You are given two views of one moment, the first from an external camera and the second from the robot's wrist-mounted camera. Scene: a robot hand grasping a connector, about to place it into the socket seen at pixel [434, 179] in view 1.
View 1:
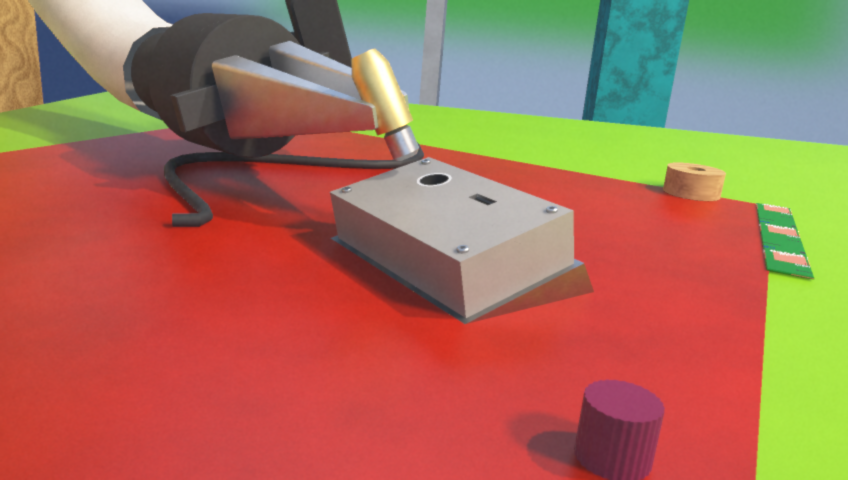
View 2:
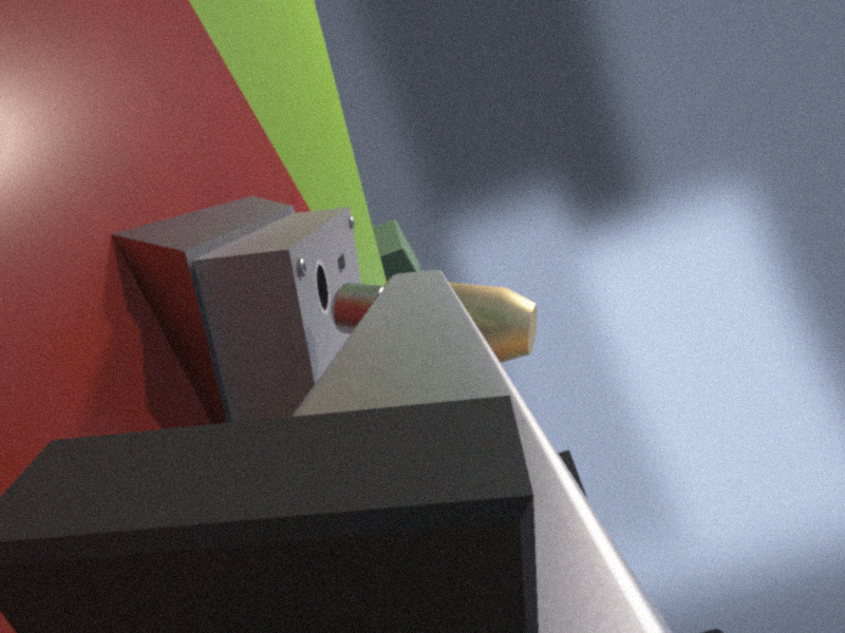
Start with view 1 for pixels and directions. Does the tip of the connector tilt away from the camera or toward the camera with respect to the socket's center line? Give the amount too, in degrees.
toward, 12.9°

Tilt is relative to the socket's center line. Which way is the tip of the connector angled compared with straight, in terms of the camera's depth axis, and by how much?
Toward the camera, 12.9°

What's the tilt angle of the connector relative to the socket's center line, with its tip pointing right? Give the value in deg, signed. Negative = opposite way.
+16.0

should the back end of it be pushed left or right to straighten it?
right

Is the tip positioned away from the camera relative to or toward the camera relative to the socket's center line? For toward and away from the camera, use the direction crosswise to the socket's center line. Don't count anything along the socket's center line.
away
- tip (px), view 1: [407, 157]
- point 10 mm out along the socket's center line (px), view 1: [431, 157]
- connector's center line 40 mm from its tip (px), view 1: [370, 71]
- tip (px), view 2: [339, 307]
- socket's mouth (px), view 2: [322, 287]
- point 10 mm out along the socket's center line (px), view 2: [358, 283]
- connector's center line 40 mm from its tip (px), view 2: [497, 325]
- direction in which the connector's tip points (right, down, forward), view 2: [-0.94, -0.11, 0.33]
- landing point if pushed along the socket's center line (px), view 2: [311, 310]
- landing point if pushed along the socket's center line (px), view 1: [409, 172]
